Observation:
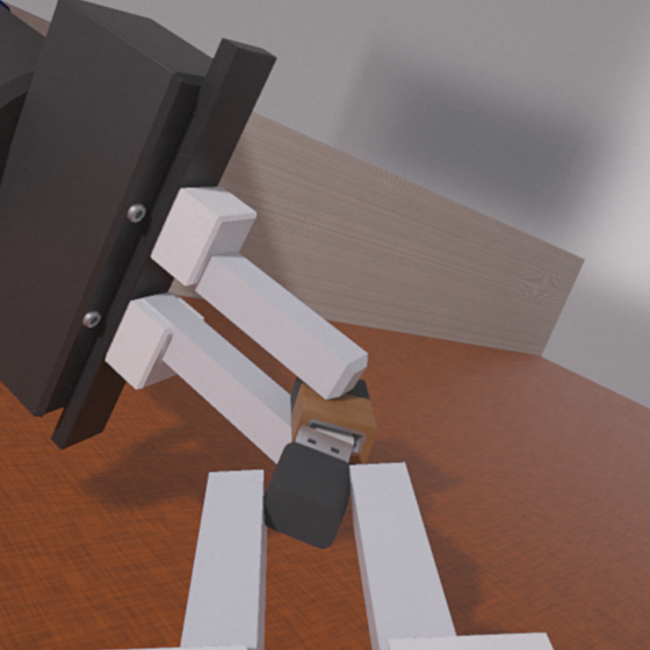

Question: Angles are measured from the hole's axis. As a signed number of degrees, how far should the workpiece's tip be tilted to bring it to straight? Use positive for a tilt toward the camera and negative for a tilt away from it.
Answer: +5°

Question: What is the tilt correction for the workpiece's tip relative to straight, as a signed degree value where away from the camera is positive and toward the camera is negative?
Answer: -5°

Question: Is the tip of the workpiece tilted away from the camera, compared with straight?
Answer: Yes

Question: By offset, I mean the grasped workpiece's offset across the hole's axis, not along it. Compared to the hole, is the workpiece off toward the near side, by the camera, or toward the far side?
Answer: Toward the near side, 0.7 mm.

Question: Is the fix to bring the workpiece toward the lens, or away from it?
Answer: Away from the lens, 0.7 mm.

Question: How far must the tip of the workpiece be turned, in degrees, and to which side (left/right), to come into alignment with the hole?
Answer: 11 degrees, left

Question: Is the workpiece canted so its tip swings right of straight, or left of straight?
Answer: Right

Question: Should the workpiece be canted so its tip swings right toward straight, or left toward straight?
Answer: Left

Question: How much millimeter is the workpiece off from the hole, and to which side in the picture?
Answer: 2.4 mm to the left

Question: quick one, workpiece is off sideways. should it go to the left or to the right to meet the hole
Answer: to the right

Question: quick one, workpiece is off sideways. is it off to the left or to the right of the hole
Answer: to the left

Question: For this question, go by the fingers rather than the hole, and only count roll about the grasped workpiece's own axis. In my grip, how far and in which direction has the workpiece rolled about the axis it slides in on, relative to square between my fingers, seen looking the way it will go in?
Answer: 21° clockwise
